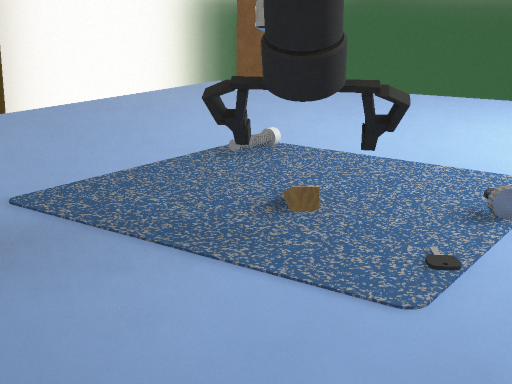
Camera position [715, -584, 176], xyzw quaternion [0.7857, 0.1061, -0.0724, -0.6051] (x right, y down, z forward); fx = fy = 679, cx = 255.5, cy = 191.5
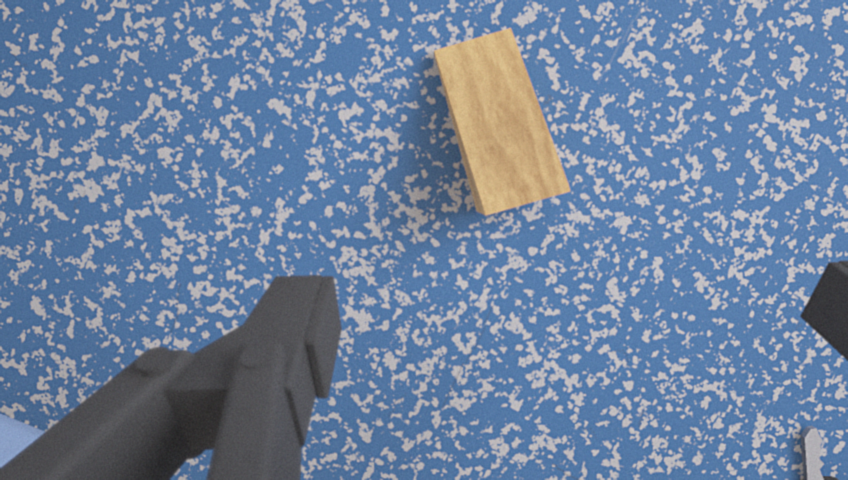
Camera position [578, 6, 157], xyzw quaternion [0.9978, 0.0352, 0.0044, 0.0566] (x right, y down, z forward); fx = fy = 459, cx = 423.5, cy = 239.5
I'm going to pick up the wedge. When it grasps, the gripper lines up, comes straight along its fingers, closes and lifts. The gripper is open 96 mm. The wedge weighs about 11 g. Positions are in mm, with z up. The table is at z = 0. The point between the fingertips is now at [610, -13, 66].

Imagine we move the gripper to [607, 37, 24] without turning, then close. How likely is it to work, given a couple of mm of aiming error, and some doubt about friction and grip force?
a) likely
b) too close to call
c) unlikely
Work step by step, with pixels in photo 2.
Open fingertips: [362, 89] and [703, 80]
Their height above the table: 24 mm
Way in: clear.
Between the pads: nothing. They close 9 mm to the side of it.
Answer: c

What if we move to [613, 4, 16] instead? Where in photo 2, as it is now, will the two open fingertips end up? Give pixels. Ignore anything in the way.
[379, 207] and [691, 199]

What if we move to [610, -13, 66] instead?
[334, 302] and [808, 289]

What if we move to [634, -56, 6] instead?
[432, 383] and [710, 375]
